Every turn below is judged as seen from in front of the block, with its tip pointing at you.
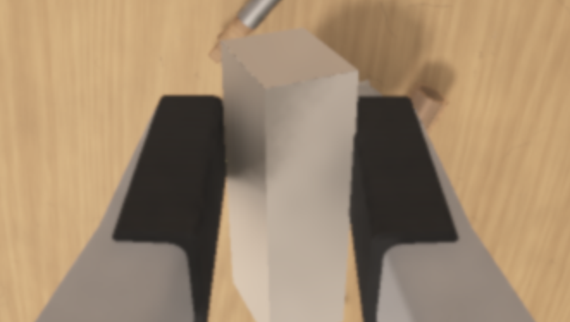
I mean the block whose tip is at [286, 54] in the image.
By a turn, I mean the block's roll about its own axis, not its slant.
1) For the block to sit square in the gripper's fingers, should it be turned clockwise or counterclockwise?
clockwise
